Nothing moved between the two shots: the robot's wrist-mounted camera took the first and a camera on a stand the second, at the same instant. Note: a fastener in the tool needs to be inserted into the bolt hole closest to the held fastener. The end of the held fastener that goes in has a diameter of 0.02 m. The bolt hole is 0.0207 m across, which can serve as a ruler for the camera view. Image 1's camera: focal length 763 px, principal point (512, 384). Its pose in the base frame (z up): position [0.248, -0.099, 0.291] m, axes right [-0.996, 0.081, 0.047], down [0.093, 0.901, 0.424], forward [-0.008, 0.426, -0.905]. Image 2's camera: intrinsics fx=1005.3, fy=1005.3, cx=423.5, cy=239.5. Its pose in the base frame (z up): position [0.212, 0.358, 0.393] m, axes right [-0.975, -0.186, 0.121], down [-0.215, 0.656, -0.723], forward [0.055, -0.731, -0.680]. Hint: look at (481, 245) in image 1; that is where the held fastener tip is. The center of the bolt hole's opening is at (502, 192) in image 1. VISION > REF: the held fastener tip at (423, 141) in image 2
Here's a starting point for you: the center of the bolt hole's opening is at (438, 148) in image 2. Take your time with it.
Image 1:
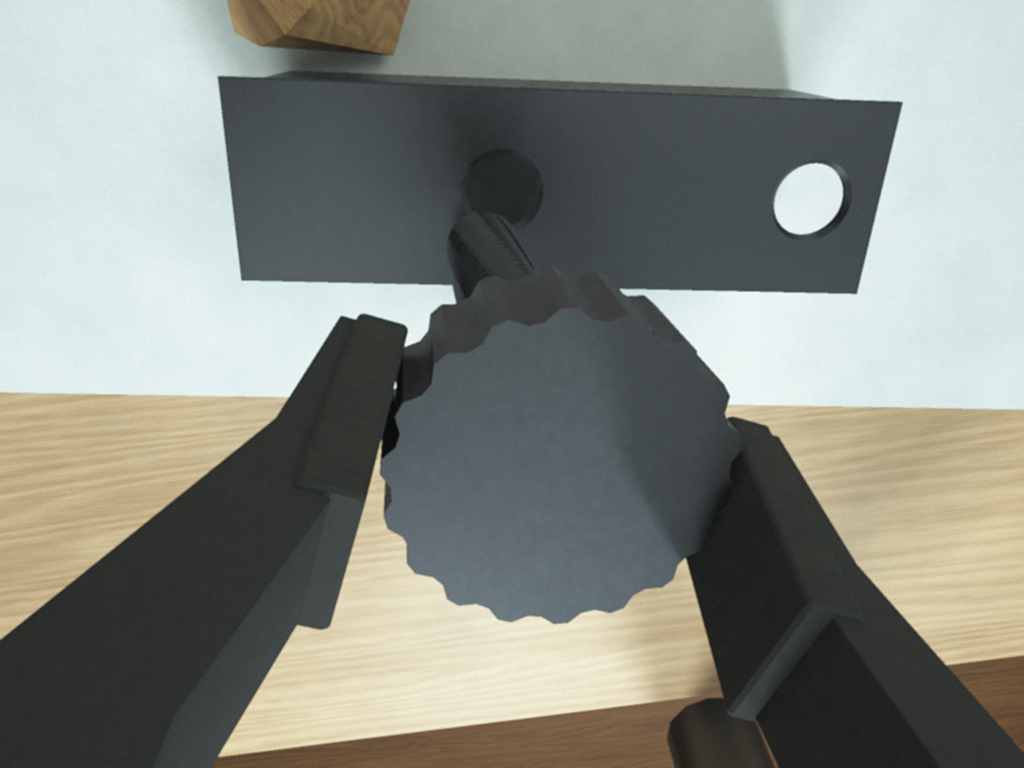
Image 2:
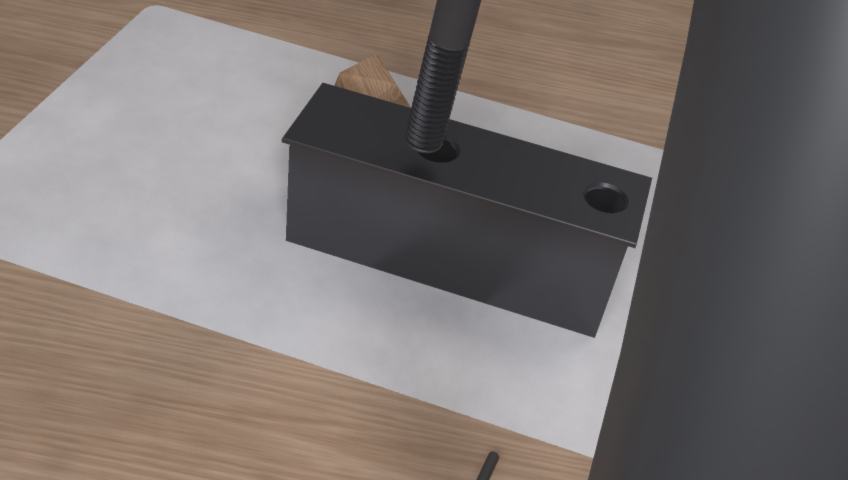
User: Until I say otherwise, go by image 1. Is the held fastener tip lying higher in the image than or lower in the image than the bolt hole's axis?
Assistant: lower
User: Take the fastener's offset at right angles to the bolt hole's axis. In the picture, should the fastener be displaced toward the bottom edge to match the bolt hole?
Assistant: No
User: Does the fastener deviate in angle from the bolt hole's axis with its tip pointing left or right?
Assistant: left
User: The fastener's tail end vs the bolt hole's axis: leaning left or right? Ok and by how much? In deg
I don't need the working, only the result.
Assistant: right, 4°
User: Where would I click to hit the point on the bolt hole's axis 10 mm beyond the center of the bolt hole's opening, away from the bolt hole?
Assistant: (503, 199)
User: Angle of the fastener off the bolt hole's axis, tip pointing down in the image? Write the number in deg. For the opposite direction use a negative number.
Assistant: 0
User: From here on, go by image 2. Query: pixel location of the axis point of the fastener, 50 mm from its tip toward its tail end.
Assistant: (444, 59)
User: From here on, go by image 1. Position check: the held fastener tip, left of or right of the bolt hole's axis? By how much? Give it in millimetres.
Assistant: left, 6.1 mm
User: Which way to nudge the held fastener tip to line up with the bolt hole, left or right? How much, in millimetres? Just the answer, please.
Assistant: right, 6.1 mm
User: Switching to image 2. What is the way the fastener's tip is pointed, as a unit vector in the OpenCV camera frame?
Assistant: [-0.20, 0.70, 0.68]
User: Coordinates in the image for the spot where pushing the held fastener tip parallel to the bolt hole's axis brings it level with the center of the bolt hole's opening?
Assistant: (420, 159)
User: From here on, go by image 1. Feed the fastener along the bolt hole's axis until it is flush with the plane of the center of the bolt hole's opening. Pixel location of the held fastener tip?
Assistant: (481, 235)
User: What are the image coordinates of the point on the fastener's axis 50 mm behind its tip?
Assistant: (502, 304)
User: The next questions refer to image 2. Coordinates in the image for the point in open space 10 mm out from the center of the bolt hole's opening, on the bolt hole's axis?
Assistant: (440, 133)
